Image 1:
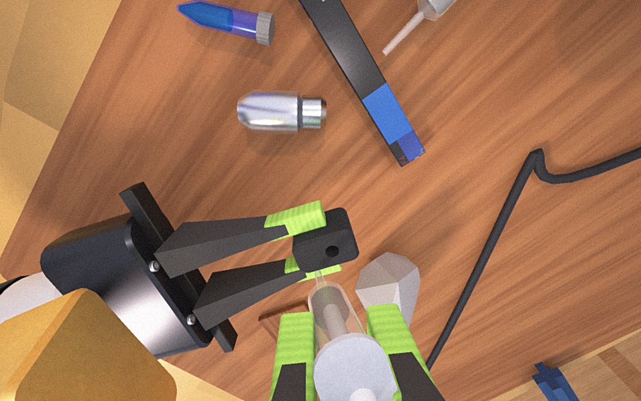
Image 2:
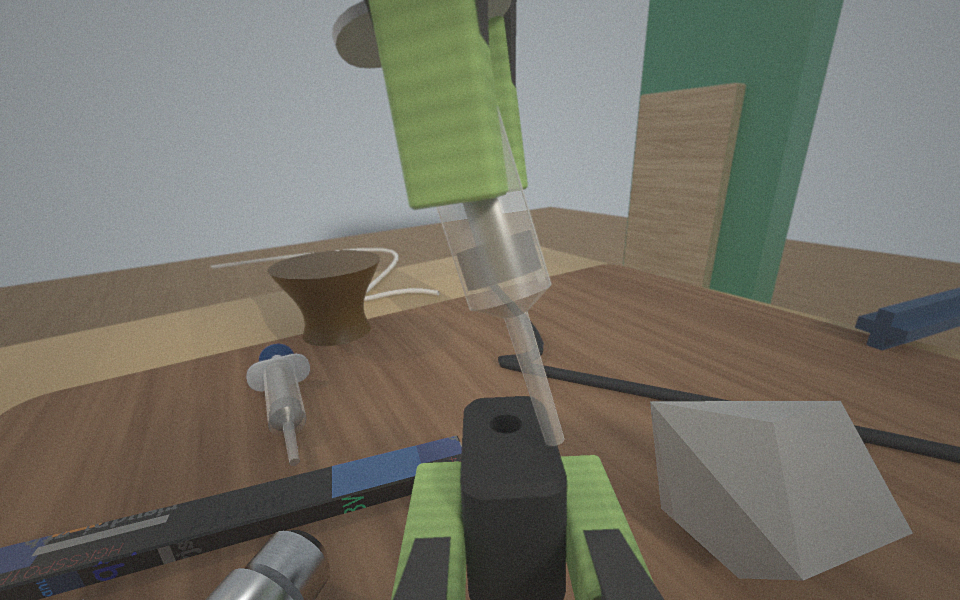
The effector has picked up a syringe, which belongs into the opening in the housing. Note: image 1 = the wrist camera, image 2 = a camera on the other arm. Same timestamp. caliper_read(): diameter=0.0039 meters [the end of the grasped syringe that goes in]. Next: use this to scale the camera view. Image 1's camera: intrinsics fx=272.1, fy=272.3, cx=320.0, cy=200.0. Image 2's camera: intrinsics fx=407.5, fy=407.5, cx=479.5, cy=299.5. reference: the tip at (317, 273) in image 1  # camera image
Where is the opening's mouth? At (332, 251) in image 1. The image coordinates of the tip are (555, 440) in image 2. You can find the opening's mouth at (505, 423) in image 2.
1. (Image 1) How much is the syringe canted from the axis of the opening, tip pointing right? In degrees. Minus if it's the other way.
-6.7
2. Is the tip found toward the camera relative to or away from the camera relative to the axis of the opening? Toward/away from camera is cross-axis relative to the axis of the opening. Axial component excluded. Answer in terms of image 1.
Away
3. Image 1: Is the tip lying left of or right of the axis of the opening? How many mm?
7 mm left
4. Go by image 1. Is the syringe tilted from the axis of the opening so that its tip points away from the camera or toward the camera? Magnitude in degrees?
16.8° away
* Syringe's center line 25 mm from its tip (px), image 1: (326, 299)
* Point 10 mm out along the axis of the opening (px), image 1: (334, 265)
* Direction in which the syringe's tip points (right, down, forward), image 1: [-0.14, -0.10, 0.99]
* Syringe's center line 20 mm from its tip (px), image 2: (519, 326)
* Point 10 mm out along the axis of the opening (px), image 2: (504, 375)
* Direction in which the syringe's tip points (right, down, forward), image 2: [0.30, 0.95, 0.10]
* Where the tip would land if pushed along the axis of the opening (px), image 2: (555, 453)
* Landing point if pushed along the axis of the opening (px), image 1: (317, 270)
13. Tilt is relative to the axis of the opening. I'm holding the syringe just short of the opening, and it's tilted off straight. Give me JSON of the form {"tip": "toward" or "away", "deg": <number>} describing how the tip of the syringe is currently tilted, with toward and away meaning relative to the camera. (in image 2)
{"tip": "toward", "deg": 8.6}
